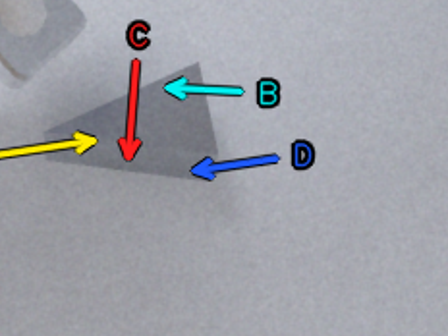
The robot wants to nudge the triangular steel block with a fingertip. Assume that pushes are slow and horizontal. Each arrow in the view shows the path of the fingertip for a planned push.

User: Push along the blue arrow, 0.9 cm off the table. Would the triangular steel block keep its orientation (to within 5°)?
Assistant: No.
